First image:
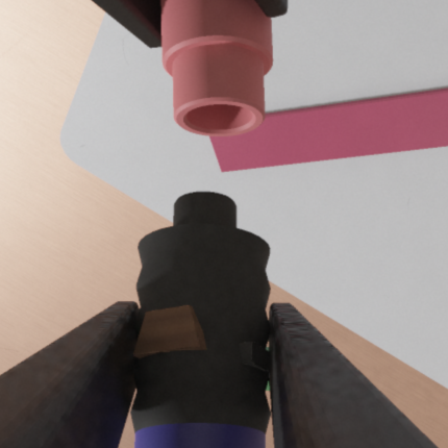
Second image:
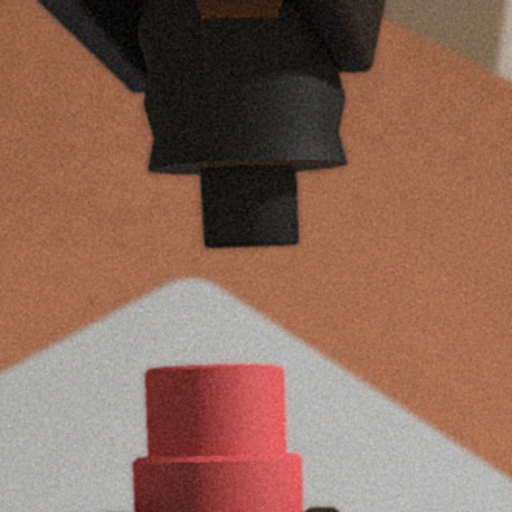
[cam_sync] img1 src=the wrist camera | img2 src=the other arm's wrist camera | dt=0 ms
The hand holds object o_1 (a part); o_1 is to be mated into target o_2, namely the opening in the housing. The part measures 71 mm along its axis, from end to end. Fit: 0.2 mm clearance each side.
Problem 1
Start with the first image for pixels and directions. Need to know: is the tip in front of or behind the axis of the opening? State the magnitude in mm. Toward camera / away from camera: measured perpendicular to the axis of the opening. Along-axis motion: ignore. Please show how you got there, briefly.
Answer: The first image: tip at (205, 204), opening at (219, 119)
The second image: tip at (251, 247), opening at (214, 367)
Let g be the gap along the axis, d the offset away from the first image's camera, and s the offset to the right in the first image
s ≈ -2.5 mm
In the first image it looks 12.4 mm out along the axis: 0.92 g + 0.4 d = 12.4
In the second image it looks 4.1 mm across the axis (right is positive): 0.49 d - 0.87 s = 4.1
Solving: g = 11.8 mm, d = 3.9 mm
Answer: behind, 3.9 mm

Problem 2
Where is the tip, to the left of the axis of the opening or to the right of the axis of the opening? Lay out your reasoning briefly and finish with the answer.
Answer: Tip at (205, 204), opening at (219, 119)
Gap along the axis ≈ 11.9 mm
Pushed straight in, it lands at (203, 130)
Its miss has a component of 16.4 px to the left
Scale that way ≈ 6.62 px/mm
Offset = 16.4 / 6.62 = 2.5 mm
Answer: left

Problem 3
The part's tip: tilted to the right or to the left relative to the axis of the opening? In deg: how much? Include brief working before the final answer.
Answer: Tip at (205, 204)
30 mm back along its center line: (201, 398)
If it were straight, that would be at (210, 402)
The difference has a component of 8.7 px to the left
At about 7.0 px/mm, that's 8.7 / 7.0 = 1.2 mm
Its back end leans asin(1.2 / 30) = 2° that way, so its tip points to the right
Answer: right, 2°

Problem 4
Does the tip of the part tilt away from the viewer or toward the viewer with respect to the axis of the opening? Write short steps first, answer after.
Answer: Tip at (205, 204)
30 mm back along its center line: (201, 398)
If it were straight, that would be at (210, 402)
The difference has a component of 2.5 px toward the viewer
At about 0.71 px/mm, that's 2.5 / 0.71 = 3.5 mm
Its back end leans asin(3.5 / 30) = 7° that way, so its tip points away from the viewer
Answer: away

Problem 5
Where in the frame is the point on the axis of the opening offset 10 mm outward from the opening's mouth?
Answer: (221, 183)

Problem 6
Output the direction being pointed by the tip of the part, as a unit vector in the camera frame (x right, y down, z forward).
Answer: [-0.01, -0.96, 0.29]

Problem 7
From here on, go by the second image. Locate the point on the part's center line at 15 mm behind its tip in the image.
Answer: (244, 87)

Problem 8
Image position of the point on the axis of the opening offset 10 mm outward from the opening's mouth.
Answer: (211, 263)

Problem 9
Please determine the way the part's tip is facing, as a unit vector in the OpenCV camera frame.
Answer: [0.04, 0.98, 0.22]

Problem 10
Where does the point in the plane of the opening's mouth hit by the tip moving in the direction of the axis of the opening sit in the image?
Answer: (255, 368)
